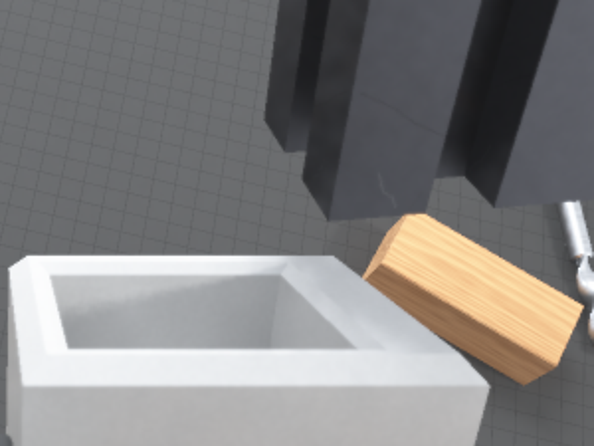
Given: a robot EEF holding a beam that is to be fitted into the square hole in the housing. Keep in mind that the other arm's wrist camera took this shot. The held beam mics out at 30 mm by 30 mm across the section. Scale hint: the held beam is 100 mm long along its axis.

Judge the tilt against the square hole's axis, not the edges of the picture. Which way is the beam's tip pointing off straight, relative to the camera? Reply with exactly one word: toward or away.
away

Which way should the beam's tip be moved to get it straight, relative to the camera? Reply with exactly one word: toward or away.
toward

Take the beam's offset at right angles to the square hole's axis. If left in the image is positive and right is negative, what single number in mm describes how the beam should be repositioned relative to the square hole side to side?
+23.2 mm

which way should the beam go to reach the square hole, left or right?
left

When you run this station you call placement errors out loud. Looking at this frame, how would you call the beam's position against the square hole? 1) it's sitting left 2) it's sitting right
2

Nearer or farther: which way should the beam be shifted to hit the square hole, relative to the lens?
Nearer
